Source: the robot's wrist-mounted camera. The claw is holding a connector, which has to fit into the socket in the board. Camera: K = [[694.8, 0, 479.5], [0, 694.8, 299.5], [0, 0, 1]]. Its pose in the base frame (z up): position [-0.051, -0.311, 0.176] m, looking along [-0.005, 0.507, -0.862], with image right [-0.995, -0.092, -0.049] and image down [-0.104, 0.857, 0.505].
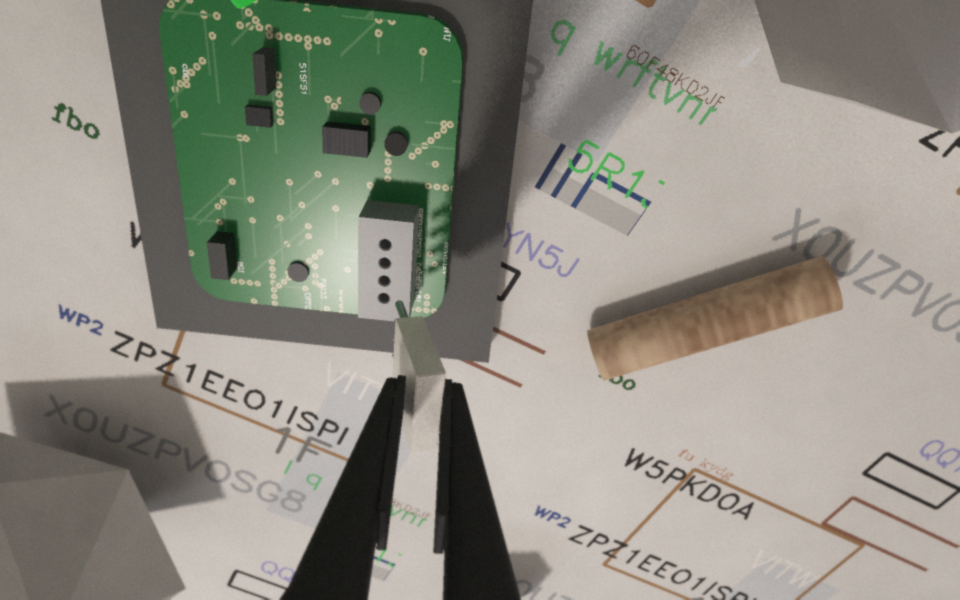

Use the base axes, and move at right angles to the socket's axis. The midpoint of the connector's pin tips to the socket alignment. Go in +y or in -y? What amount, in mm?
-y, 9 mm
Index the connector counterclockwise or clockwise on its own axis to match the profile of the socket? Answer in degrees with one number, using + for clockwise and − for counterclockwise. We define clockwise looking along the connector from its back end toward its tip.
-0.9
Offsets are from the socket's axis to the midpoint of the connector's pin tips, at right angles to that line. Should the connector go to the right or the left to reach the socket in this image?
The left
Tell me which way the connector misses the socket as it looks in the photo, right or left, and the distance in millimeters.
Right, 7 millimeters
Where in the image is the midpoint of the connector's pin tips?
(397, 329)
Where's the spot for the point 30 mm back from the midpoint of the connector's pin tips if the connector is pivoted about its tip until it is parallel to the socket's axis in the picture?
(375, 409)
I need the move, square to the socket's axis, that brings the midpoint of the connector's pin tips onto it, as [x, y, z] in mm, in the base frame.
[5.4, -8.8, 0.0]
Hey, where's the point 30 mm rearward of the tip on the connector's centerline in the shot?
(427, 413)
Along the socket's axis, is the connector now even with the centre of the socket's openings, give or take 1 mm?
no
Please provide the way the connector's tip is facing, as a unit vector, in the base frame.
[0.35, -0.04, -0.93]
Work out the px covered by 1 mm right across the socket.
4.0
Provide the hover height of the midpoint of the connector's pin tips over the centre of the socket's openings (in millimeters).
12 mm
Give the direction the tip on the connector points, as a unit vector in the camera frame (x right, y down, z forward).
[-0.30, -0.55, 0.78]
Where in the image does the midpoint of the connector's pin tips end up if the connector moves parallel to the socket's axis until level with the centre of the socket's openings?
(404, 304)
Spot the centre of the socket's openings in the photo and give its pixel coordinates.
(384, 272)
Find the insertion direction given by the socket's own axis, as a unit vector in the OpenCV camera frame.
[0.05, -0.50, 0.86]
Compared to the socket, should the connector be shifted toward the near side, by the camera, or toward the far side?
Toward the near side, 7 mm.
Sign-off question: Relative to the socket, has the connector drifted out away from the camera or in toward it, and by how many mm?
Out away from the camera, 7 mm
